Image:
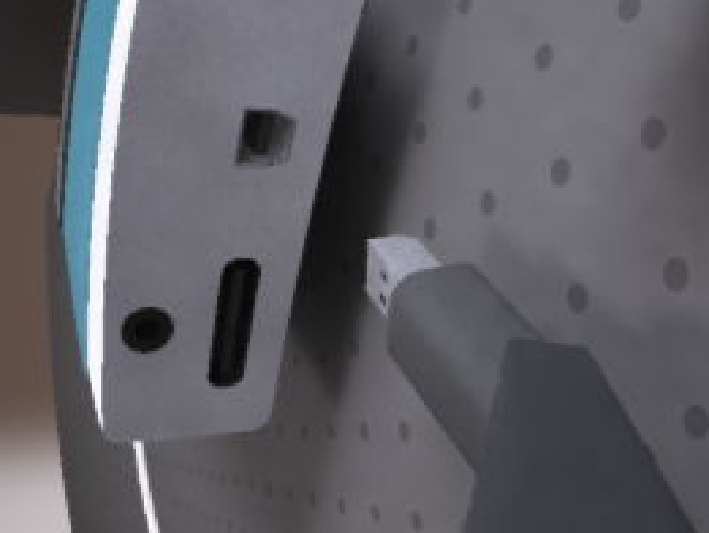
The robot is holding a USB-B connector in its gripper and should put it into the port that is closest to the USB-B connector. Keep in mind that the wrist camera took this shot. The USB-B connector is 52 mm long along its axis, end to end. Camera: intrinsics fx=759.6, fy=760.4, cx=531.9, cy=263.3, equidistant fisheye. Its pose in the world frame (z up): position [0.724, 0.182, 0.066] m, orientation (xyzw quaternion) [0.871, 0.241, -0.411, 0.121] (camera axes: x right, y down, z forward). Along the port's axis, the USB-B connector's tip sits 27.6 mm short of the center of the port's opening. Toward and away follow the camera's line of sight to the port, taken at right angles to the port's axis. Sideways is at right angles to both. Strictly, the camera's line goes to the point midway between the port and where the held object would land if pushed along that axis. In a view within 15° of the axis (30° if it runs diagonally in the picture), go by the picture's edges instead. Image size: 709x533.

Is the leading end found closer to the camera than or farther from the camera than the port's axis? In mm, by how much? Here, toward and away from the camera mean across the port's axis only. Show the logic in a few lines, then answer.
Leading end at (390, 259), port at (265, 138)
Gap along the axis ≈ 27.6 mm
Pushed straight in, it lands at (322, 172)
Its miss has a component of 60.6 px farther from the camera
Scale that way ≈ 5.36 px/mm
Offset = 60.6 / 5.36 = 11.3 mm
Final answer: Farther, 11.3 mm
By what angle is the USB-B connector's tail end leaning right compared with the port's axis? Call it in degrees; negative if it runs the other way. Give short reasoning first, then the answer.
Leading end at (390, 259)
20 mm back along its center line: (462, 348)
If it were straight, that would be at (462, 348)
The difference has a component of 0.0 px left
At about 8.51 px/mm, that's 0.0 / 8.51 = 0.0 mm
Its tail end leans asin(0.0 / 20) = 0° that way
Final answer: 0
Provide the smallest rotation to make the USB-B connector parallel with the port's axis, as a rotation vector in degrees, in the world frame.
[0, 0, 0]
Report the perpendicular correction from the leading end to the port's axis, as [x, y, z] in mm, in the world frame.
[0.0, 5.2, 10.8]
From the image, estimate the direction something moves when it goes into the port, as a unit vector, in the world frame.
[-1.00, 0.00, 0.00]
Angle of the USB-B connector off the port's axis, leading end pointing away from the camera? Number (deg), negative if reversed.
0
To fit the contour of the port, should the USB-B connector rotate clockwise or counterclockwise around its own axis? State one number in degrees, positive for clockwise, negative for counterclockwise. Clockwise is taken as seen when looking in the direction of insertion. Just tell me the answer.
11
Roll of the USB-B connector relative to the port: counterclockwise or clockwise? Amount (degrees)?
Counterclockwise, 11°
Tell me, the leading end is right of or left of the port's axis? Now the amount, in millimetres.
Right, 4.0 mm
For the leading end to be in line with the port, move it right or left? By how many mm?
Left, 4.0 mm
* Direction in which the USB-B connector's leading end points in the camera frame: [-0.55, -0.52, 0.66]
